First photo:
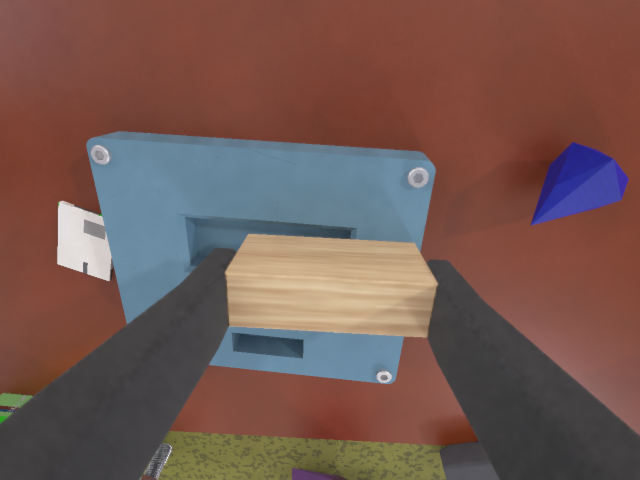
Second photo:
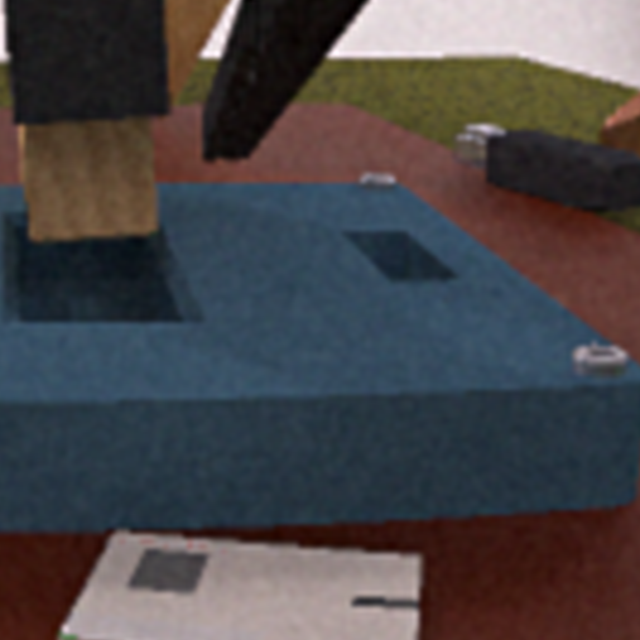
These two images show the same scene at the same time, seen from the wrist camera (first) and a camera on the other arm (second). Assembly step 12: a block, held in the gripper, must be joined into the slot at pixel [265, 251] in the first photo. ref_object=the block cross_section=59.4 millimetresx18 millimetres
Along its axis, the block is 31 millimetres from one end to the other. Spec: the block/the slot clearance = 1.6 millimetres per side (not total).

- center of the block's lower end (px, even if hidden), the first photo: (329, 260)
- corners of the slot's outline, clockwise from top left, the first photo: (182, 218), (351, 232), (346, 282), (188, 268)
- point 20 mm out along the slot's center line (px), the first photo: (252, 279)
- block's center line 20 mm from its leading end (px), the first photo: (329, 287)
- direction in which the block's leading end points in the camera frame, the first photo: [0.03, -0.37, 0.93]
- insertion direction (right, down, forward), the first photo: [0.09, -0.42, 0.90]
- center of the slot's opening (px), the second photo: (89, 258)
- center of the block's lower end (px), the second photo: (82, 208)
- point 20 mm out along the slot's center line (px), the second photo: (90, 121)
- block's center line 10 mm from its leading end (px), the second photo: (78, 146)
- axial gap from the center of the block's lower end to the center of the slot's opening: 2.3 mm
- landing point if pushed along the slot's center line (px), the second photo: (82, 222)
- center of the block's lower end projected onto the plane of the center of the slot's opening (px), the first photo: (330, 257)
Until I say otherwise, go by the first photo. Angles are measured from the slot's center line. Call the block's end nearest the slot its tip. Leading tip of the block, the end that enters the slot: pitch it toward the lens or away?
Toward the lens
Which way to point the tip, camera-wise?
Toward the camera.
